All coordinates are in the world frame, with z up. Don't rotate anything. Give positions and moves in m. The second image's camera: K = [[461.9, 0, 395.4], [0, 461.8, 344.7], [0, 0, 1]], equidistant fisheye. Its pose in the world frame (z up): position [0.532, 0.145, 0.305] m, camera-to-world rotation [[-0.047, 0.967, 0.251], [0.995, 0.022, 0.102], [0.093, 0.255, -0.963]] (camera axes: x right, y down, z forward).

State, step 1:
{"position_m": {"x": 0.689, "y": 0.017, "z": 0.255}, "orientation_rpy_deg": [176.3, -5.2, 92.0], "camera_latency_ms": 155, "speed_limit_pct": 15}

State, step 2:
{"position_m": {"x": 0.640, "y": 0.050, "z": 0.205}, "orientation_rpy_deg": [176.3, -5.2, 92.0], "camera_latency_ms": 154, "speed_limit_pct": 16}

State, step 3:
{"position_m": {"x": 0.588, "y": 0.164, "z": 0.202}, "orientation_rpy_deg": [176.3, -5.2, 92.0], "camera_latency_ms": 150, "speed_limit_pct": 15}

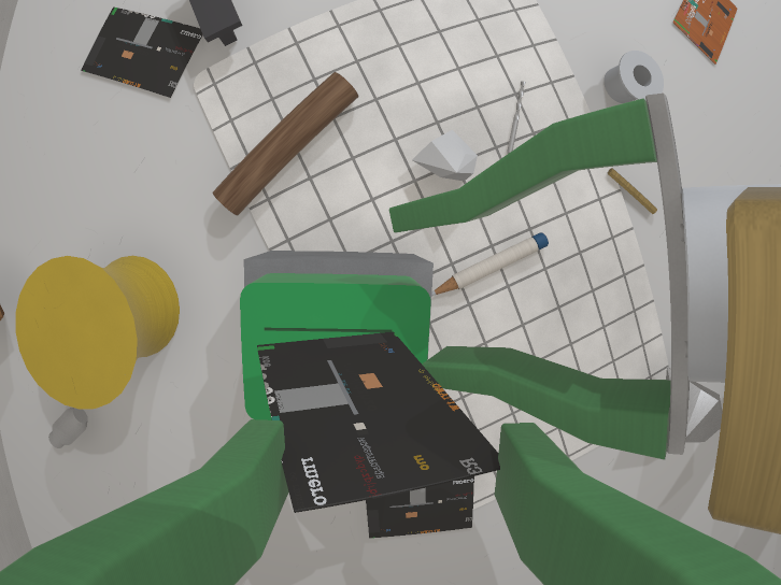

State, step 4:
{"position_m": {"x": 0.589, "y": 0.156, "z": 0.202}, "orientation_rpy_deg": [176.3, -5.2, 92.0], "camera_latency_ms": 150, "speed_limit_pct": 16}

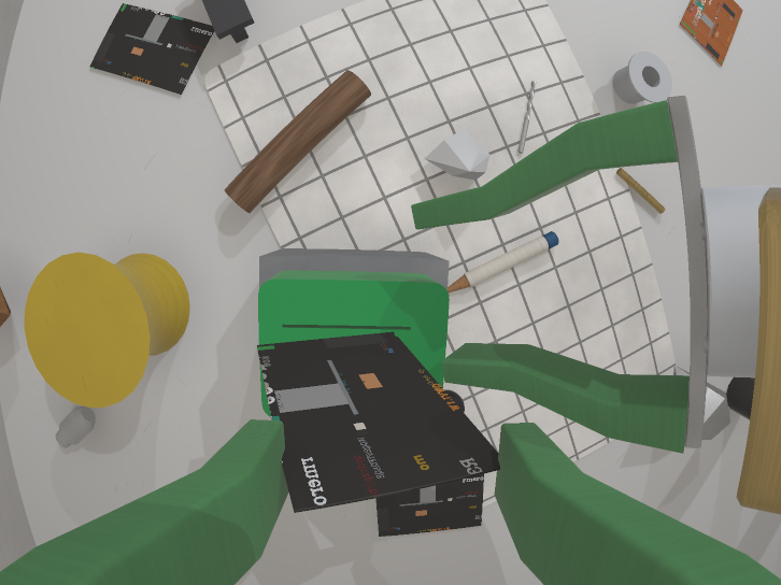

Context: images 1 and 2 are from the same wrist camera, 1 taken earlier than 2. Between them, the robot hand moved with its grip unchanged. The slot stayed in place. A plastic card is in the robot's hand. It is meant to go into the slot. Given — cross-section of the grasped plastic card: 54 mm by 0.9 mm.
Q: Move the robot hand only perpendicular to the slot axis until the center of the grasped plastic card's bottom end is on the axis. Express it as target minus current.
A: {"x": -0.001, "y": 0.007, "z": 0.000}

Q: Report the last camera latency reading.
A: 150 ms

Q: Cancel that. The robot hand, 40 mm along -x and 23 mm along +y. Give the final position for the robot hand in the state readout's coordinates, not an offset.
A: {"x": 0.549, "y": 0.179, "z": 0.202}
